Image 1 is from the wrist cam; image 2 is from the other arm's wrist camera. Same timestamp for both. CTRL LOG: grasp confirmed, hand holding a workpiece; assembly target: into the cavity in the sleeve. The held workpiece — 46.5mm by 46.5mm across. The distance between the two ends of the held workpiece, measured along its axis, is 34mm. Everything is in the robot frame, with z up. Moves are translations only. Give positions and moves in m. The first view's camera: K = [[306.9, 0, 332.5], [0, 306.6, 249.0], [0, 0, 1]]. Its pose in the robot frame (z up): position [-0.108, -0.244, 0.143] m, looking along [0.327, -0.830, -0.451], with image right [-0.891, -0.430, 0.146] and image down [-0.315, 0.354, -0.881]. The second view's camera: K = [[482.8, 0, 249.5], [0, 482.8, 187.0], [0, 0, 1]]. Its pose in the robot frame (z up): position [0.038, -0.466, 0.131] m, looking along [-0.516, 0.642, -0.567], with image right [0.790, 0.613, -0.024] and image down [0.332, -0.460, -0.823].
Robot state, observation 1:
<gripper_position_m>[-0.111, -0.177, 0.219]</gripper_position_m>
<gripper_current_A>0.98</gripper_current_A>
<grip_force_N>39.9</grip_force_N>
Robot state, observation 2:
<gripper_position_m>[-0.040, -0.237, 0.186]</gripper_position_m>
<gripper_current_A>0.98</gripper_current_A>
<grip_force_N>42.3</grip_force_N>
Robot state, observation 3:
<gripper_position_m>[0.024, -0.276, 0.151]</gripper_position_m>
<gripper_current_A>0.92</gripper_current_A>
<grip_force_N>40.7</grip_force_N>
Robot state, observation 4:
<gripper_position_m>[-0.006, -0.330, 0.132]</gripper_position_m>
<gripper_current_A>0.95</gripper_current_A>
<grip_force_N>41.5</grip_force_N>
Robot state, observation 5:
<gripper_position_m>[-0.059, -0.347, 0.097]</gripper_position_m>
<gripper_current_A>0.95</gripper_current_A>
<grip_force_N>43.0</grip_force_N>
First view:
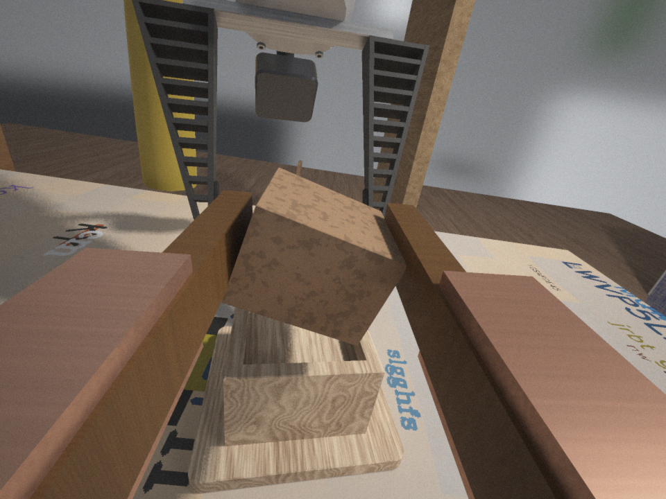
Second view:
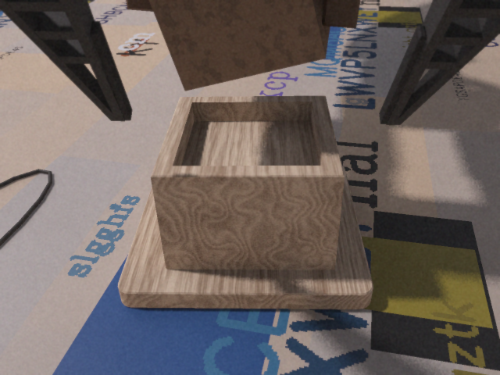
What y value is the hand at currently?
-0.347
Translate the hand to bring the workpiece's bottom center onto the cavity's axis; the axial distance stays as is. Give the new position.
[-0.057, -0.358, 0.097]
